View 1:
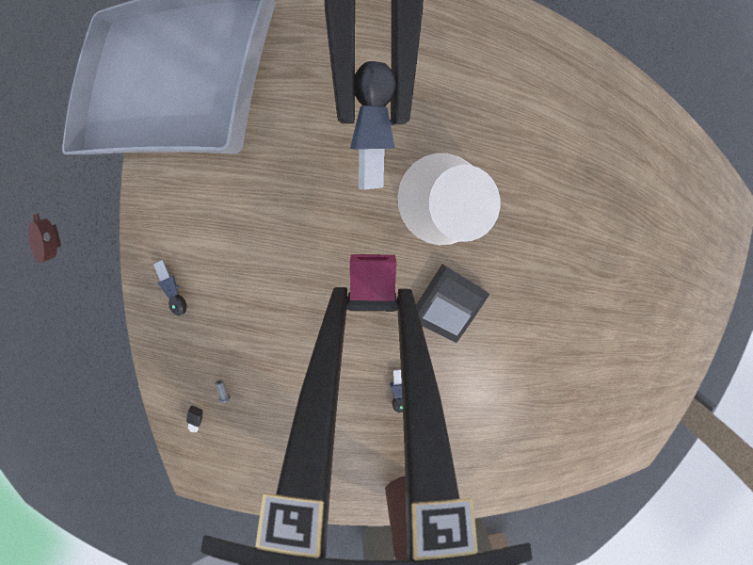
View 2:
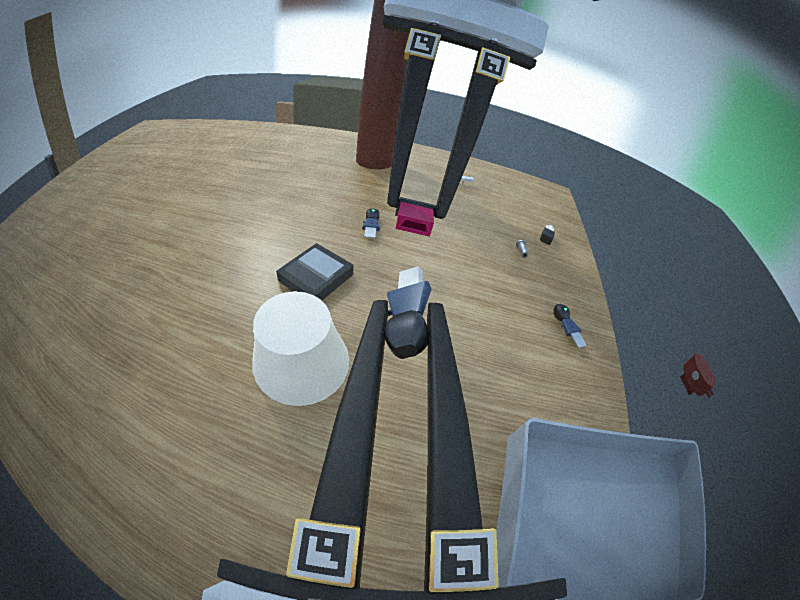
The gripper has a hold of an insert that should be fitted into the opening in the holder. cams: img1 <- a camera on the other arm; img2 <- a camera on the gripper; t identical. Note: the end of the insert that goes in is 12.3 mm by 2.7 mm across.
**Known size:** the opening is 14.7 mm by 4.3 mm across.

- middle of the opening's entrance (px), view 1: [373, 258]
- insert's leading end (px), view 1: [372, 188]
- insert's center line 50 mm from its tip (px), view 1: [374, 74]
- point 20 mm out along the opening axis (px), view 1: [374, 213]
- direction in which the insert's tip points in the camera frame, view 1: [-0.02, 0.88, 0.47]
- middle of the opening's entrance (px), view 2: [414, 225]
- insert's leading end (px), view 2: [410, 271]
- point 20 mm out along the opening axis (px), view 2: [413, 243]
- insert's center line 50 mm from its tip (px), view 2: [406, 342]
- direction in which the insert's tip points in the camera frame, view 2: [0.06, -0.60, 0.80]
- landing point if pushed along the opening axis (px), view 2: [411, 242]
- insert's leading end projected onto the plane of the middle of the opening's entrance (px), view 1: [371, 249]
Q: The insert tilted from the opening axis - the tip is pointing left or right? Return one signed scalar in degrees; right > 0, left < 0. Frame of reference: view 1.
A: 0
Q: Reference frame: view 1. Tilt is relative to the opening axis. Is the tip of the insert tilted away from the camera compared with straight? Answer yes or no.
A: yes
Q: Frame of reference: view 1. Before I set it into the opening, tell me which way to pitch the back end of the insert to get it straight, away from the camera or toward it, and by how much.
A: Away from the camera by 2°
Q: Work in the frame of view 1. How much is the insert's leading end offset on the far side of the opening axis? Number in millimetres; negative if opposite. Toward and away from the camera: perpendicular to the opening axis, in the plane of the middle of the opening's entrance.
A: 10.6
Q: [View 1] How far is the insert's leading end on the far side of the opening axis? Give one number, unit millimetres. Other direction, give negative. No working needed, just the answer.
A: 10.6
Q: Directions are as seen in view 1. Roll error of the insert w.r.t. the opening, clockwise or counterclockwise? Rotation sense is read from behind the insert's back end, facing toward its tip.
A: counterclockwise
